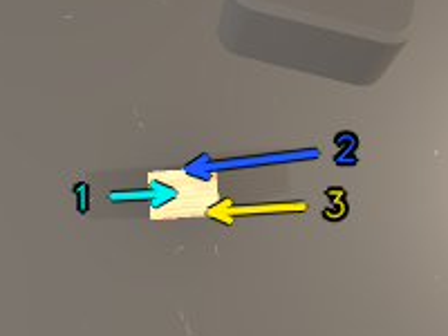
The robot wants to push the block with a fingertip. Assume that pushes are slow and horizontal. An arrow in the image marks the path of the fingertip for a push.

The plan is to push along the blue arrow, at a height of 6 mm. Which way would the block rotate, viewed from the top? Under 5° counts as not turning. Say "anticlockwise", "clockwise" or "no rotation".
anticlockwise
